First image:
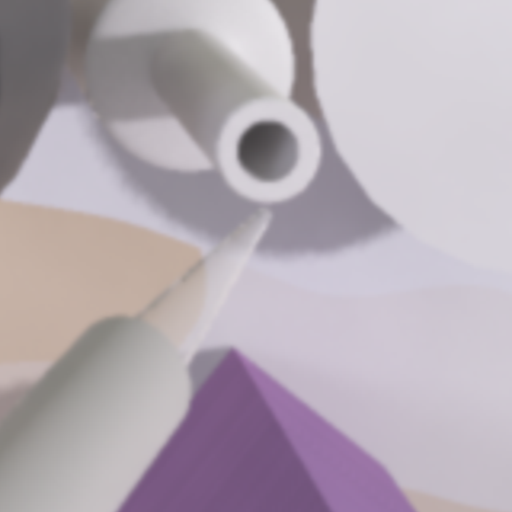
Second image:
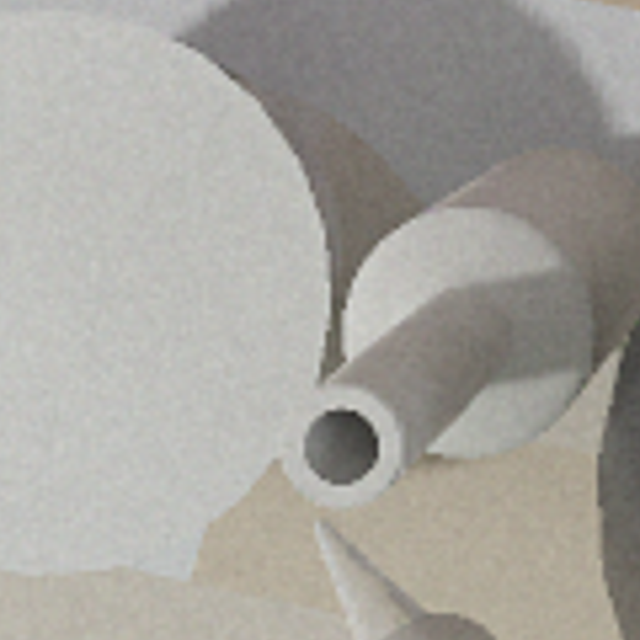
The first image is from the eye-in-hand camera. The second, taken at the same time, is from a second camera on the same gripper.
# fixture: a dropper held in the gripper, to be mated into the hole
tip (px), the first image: (264, 214)
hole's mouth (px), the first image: (267, 151)
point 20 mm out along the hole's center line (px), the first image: (316, 203)
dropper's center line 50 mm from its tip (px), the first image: (94, 421)
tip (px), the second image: (322, 527)
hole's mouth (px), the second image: (341, 447)
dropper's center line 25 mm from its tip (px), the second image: (381, 615)
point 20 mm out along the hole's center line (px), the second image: (263, 517)
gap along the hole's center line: 23.0 mm
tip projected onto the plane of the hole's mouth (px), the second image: (405, 444)
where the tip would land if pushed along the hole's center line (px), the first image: (214, 153)

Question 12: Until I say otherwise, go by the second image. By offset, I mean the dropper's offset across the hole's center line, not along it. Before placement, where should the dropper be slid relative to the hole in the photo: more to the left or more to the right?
It should be slid more to the left.

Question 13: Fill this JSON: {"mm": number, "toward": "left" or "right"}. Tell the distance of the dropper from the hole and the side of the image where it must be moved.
{"mm": 6.2, "toward": "left"}

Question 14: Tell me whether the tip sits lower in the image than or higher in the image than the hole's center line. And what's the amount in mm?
higher, 0.2 mm

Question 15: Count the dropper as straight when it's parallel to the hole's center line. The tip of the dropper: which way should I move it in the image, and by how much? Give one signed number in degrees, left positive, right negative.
-28.9°

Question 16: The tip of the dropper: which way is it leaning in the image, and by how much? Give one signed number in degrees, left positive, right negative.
28.9°

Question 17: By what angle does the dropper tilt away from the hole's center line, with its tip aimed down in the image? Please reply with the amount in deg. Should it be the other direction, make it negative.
2.5

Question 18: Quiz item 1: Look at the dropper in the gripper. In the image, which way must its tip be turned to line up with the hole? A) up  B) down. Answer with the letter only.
A

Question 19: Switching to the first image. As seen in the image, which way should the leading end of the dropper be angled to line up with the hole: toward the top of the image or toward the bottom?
bottom

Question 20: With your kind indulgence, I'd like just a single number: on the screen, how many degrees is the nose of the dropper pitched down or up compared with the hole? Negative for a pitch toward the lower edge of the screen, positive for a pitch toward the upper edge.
+2.5°

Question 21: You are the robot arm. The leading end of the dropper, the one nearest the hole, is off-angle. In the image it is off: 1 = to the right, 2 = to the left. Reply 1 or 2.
1

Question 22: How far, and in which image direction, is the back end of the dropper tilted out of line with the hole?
28.9° to the left
